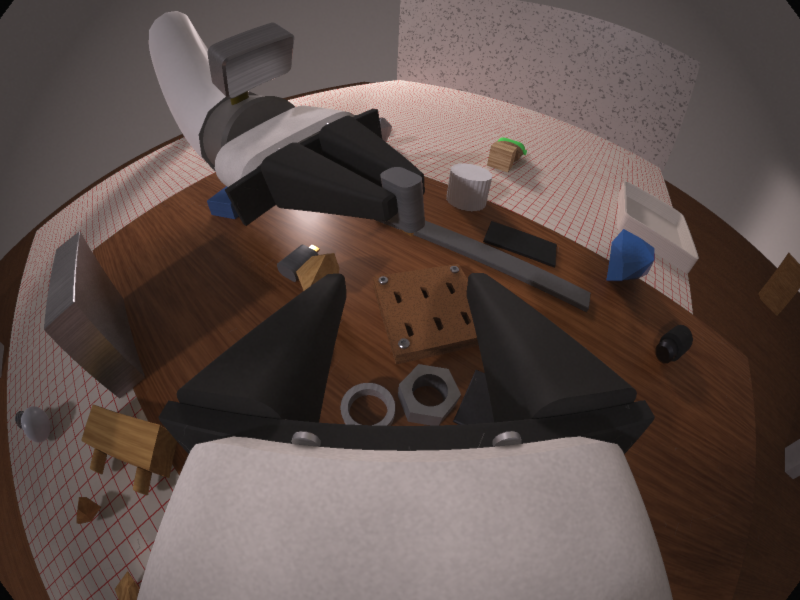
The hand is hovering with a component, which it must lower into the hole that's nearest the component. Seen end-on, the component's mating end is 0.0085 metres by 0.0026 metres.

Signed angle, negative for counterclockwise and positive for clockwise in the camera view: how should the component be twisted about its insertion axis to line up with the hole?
26°
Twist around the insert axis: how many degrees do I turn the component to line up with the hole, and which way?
26°, clockwise
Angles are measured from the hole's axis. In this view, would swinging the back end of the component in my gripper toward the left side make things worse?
Yes
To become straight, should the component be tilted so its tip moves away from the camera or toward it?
It should be tilted so its tip moves toward the camera.
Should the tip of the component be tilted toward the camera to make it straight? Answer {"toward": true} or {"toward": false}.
{"toward": true}
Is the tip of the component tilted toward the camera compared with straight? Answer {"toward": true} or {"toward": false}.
{"toward": false}
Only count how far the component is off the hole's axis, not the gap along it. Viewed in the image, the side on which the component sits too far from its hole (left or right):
Right
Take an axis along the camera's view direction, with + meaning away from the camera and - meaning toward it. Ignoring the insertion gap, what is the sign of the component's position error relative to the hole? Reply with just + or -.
-
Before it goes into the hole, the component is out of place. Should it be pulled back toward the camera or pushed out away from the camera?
Pushed out
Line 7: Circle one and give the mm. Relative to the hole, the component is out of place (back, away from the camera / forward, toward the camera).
Forward, toward the camera, 1.6 mm
